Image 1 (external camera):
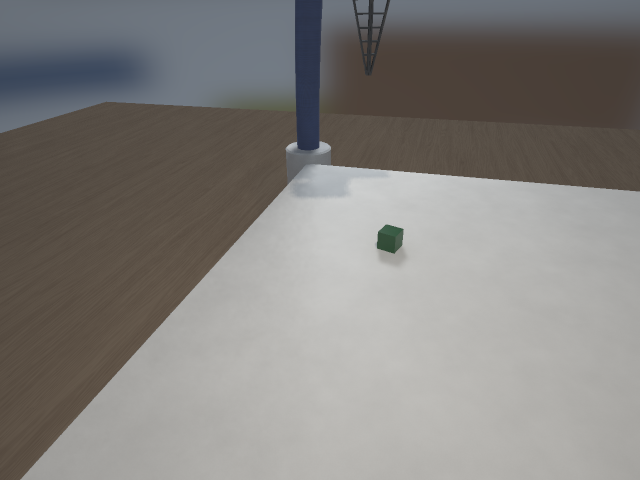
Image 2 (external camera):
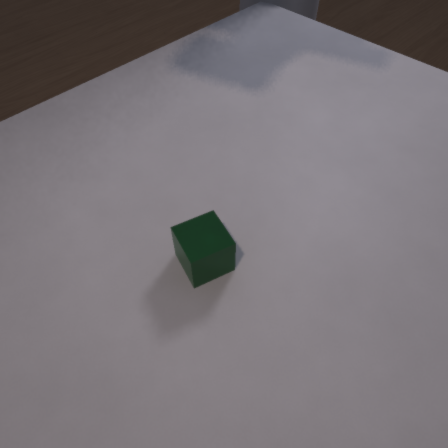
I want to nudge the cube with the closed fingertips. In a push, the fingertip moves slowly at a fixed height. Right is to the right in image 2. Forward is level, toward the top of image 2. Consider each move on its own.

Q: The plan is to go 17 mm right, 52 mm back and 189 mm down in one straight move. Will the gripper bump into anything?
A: Yes.

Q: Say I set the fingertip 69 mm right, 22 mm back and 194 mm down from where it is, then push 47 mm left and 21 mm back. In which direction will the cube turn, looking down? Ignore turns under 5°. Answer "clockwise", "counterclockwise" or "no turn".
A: clockwise
